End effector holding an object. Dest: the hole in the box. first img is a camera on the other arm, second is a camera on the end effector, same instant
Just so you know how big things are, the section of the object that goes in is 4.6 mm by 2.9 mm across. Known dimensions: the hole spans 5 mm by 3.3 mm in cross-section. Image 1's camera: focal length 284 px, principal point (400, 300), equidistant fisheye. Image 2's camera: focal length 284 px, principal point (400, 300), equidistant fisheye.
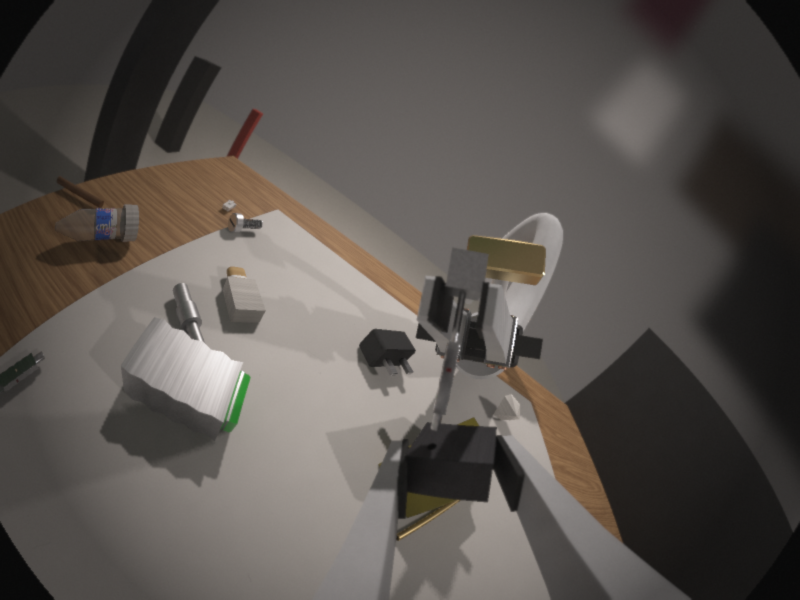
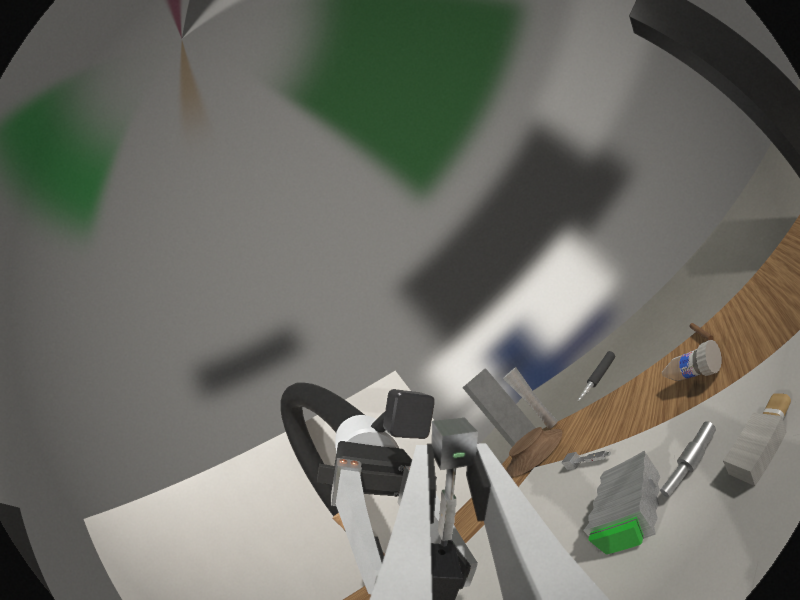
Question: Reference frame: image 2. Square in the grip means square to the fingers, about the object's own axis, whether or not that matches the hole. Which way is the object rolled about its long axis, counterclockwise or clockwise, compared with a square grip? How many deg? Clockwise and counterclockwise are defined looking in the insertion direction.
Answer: counterclockwise, 12°
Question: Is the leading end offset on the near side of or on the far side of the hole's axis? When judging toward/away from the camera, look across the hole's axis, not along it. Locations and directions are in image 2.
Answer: near side
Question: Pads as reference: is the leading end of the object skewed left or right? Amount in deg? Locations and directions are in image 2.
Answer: 0°
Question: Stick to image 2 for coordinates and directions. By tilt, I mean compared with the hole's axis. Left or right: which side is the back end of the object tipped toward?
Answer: Left
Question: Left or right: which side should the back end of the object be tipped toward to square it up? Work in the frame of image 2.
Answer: Right
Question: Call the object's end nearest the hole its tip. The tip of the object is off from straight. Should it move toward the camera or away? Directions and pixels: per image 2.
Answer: toward
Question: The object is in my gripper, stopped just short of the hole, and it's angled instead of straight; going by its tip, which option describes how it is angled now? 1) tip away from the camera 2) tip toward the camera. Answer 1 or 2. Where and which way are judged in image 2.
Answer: 1
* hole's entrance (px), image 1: (431, 446)
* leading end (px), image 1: (435, 428)
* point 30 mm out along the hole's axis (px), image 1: (432, 361)
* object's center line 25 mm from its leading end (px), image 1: (450, 356)
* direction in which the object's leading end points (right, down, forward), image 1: [-0.21, 0.96, -0.17]
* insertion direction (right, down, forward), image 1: [0.02, 1.00, 0.01]
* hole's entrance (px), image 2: (441, 552)
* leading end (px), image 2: (443, 543)
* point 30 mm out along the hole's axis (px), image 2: (456, 497)
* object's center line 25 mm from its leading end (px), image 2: (448, 503)
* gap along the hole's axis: 6.3 mm
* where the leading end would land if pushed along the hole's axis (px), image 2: (440, 553)
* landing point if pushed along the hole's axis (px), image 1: (434, 444)
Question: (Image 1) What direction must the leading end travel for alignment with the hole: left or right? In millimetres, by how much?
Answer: left, 1.0 mm
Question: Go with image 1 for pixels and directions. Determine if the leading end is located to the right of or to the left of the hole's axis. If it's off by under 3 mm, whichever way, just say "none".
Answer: none
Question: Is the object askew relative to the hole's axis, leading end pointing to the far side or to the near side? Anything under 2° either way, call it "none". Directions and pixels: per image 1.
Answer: near side
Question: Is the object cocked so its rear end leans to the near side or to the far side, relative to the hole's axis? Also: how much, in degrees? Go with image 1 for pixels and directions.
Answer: far side, 12°
